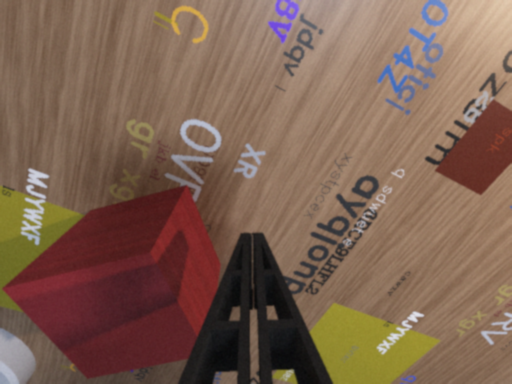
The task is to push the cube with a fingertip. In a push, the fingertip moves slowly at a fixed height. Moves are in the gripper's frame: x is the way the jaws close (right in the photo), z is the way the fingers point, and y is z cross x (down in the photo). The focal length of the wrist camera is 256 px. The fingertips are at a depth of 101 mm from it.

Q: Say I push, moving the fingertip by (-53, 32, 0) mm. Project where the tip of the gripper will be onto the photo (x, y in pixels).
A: (135, 304)

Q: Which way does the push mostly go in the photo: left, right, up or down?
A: left

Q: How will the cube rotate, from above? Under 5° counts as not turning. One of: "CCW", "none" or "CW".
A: none
